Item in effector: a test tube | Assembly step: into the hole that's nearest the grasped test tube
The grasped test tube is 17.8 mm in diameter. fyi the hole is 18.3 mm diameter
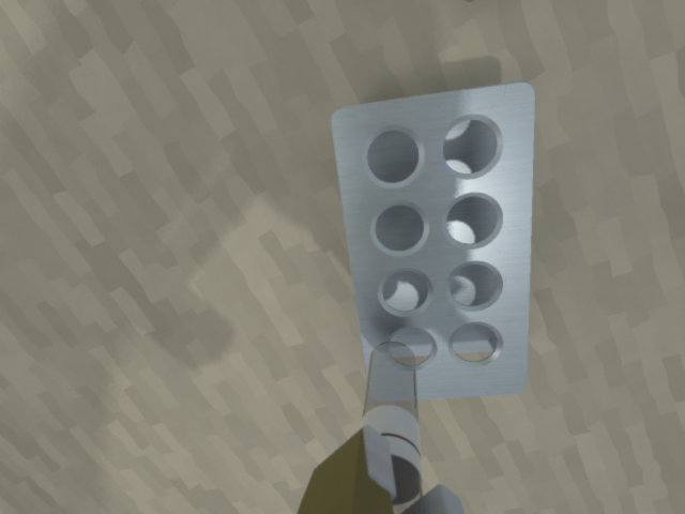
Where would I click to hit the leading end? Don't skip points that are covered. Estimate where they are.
(392, 359)
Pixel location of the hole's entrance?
(410, 349)
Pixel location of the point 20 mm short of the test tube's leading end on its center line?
(391, 393)
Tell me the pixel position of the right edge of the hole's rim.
(432, 348)
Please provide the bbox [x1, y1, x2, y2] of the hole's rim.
[388, 330, 432, 367]
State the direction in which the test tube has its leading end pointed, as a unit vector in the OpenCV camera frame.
[0.14, -0.34, 0.93]
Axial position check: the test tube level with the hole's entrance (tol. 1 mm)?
no
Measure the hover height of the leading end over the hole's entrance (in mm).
13
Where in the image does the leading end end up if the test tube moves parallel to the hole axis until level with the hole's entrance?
(391, 341)
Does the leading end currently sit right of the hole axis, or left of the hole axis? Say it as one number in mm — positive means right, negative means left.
-8
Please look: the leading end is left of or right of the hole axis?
left
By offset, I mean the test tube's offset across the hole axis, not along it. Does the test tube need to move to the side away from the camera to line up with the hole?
Yes
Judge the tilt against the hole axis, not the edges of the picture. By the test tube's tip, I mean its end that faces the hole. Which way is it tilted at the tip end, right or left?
right
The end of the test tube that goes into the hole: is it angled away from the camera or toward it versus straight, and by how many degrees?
Away from the camera, 1.6°
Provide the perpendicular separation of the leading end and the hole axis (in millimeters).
9
